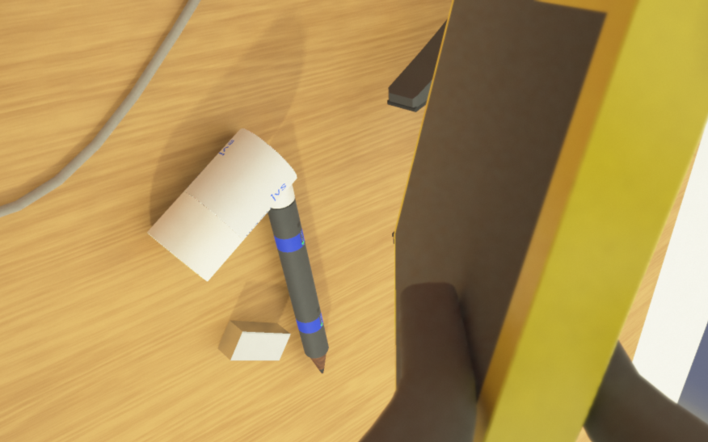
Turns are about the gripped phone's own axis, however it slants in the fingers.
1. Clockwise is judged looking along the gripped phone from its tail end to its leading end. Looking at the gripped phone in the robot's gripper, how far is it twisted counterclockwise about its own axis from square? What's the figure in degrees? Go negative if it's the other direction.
-12
